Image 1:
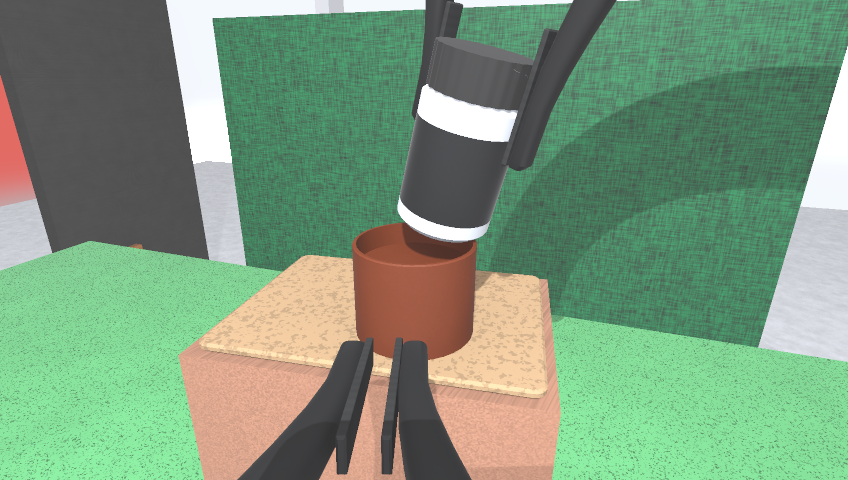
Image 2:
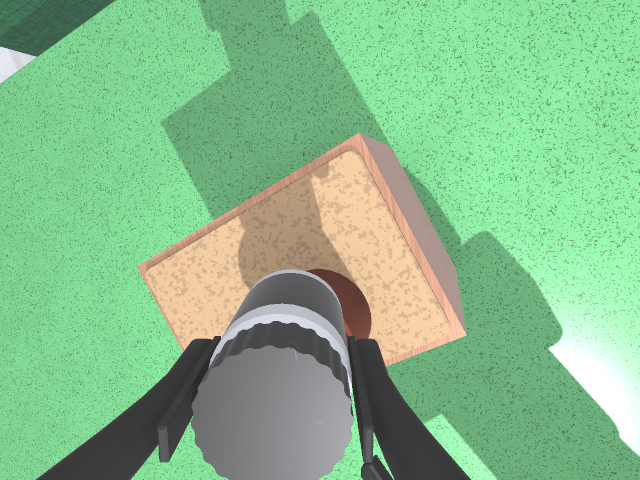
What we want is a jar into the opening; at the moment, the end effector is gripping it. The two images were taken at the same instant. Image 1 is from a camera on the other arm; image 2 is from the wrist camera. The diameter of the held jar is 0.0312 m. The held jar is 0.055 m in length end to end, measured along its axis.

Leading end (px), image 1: [441, 220]
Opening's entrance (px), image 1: [414, 241]
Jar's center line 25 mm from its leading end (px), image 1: [460, 151]
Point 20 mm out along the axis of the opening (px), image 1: [414, 179]
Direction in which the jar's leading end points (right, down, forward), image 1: [-0.21, 0.85, 0.49]
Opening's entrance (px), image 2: [296, 350]
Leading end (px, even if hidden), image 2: [292, 316]
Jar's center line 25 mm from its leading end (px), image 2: [285, 350]
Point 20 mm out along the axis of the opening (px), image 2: [272, 379]
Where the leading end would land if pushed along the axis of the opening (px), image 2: [296, 312]
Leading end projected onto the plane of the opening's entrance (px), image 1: [441, 231]
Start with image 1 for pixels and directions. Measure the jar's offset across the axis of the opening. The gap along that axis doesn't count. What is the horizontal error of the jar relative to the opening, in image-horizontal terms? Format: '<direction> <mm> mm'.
right 8.8 mm
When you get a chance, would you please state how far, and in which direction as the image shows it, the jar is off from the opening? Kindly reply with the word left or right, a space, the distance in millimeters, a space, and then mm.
right 8.8 mm
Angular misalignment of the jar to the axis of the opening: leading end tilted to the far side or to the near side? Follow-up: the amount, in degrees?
Far side, 10°
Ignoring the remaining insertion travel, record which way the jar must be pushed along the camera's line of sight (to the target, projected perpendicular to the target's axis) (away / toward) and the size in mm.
Toward, 9.8 mm
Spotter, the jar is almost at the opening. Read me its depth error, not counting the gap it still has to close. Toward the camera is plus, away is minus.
-9.8 mm
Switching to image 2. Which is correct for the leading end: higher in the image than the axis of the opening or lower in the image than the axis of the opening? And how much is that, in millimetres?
Higher, 13.1 mm
